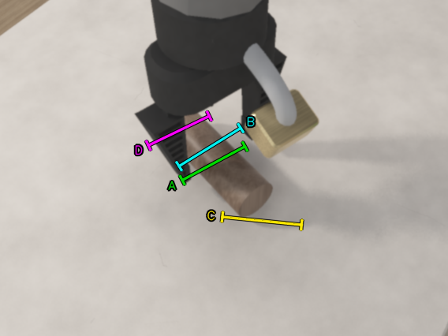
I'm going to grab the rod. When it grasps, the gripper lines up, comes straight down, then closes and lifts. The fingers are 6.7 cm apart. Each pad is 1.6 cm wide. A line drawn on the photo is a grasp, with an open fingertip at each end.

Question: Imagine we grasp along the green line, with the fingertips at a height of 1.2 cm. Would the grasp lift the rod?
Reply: Yes
